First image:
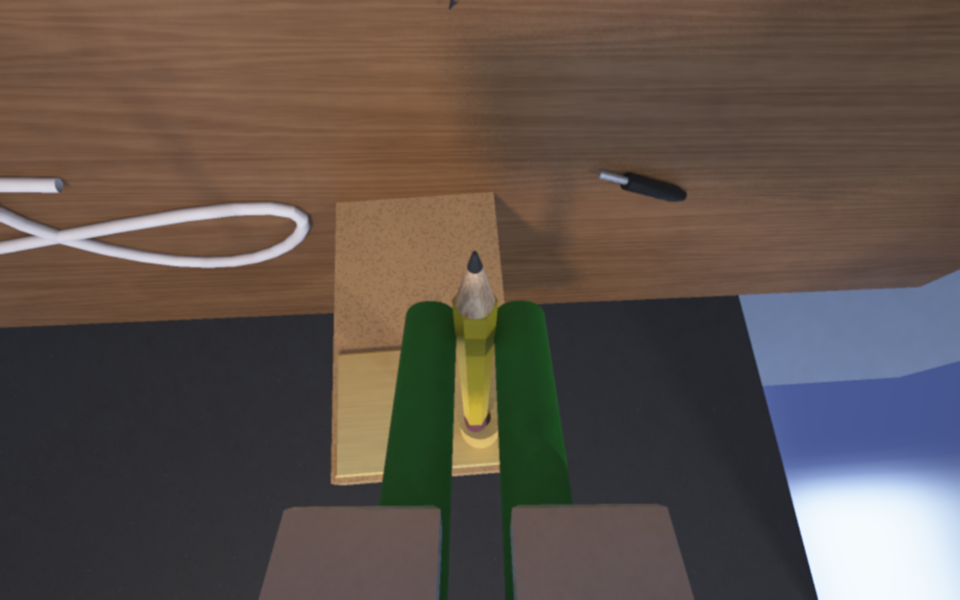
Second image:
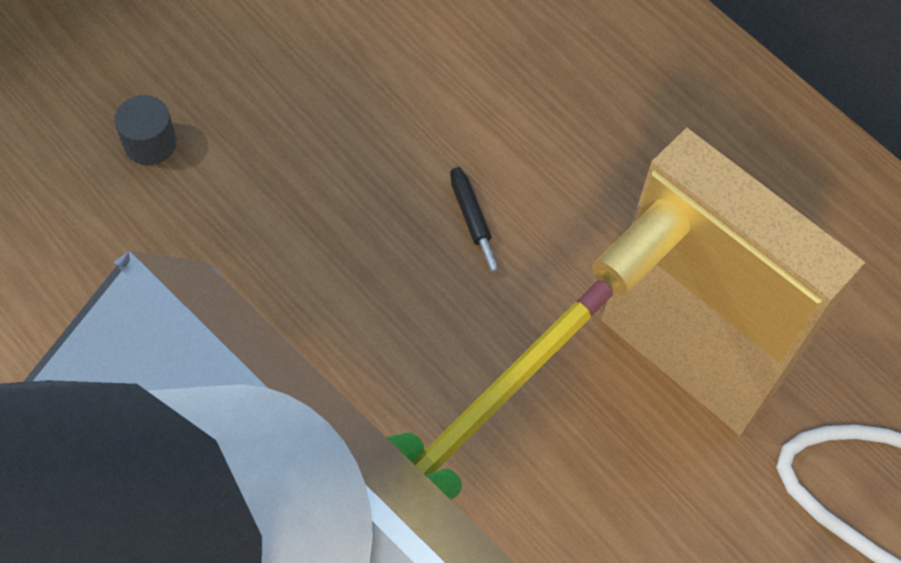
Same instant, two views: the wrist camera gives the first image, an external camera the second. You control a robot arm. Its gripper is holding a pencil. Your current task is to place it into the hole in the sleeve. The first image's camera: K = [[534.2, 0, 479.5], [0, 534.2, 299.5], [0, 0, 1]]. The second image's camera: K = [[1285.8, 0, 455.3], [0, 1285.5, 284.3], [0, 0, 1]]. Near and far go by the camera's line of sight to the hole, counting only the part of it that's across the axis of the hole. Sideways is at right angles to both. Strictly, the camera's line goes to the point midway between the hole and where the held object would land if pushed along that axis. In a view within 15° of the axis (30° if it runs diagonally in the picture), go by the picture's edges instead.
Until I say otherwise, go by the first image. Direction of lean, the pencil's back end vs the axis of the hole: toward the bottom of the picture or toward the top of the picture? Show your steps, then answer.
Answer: Leading end at (475, 421)
50 mm back along its center line: (475, 390)
If it were straight, that would be at (473, 398)
The difference has a component of 8.1 px toward the top of the picture
At about 3.47 px/mm, that's 8.1 / 3.47 = 2.3 mm
Its back end leans asin(2.3 / 50) = 3° that way, so its leading end points toward the bottom of the picture
=> Up

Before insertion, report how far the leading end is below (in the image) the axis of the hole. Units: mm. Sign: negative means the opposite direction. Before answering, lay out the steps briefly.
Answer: Leading end at (475, 421), hole at (479, 416)
Gap along the axis ≈ 4.4 mm
Pushed straight in, it lands at (475, 423)
Its miss has a component of 6.8 px toward the bottom of the picture
Scale that way ≈ 2.65 px/mm
Offset = 6.8 / 2.65 = 2.6 mm
=> 2.6

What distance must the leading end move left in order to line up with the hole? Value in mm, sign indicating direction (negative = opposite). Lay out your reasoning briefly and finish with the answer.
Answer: Leading end at (475, 421), hole at (479, 416)
Gap along the axis ≈ 4.4 mm
Pushed straight in, it lands at (475, 423)
Its miss has a component of 4.2 px left
Scale that way ≈ 2.61 px/mm
Offset = 4.2 / 2.61 = 1.6 mm
=> -1.6

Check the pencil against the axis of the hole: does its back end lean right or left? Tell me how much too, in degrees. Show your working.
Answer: Leading end at (475, 421)
50 mm back along its center line: (475, 390)
If it were straight, that would be at (473, 398)
The difference has a component of 1.7 px right
At about 3.48 px/mm, that's 1.7 / 3.48 = 0.5 mm
Its back end leans asin(0.5 / 50) = 1° that way, so its leading end points left
=> Right, 1 degree
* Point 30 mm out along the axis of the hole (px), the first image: (479, 403)
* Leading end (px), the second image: (606, 286)
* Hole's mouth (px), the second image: (609, 278)
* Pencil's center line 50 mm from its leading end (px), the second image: (515, 376)
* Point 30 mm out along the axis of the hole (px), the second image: (557, 330)
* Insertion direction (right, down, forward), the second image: [0.68, -0.64, 0.35]
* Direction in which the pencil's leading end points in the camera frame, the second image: [0.69, -0.65, 0.30]
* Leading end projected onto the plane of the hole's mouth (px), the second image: (614, 278)

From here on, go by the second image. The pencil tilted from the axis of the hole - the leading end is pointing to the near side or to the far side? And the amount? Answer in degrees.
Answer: Near side, 3 degrees

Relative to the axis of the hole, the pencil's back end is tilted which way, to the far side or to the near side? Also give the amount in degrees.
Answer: Far side, 3 degrees
